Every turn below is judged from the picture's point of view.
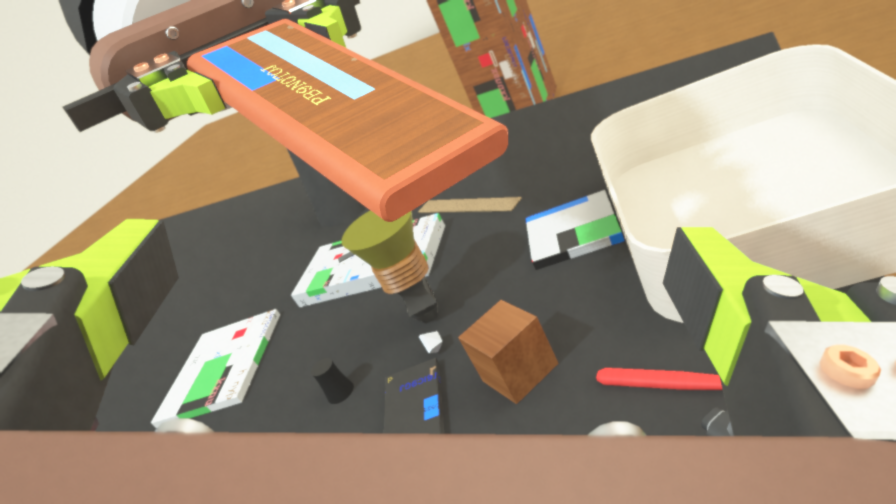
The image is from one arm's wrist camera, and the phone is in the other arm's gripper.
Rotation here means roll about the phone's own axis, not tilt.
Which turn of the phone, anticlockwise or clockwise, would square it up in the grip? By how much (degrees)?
anticlockwise, 2°

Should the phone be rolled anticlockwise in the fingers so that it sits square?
yes
